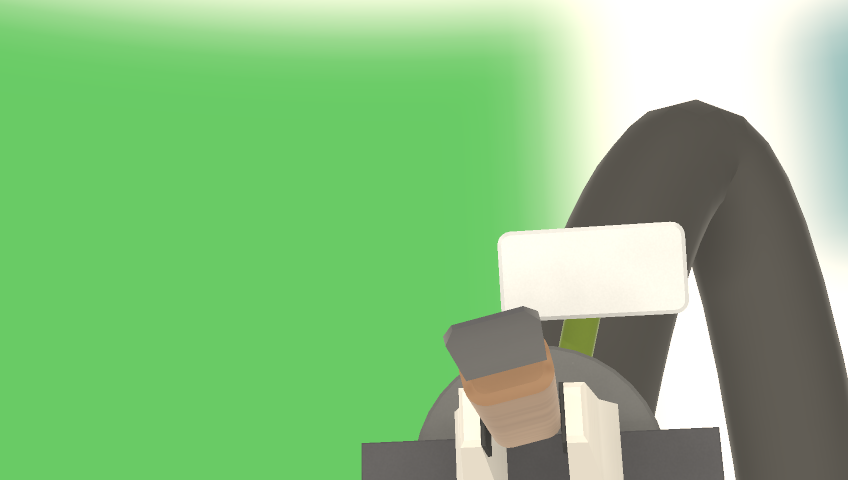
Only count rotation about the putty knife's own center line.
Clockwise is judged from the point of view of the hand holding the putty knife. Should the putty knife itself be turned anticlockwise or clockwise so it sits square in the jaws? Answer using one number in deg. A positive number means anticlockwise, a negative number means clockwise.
+12
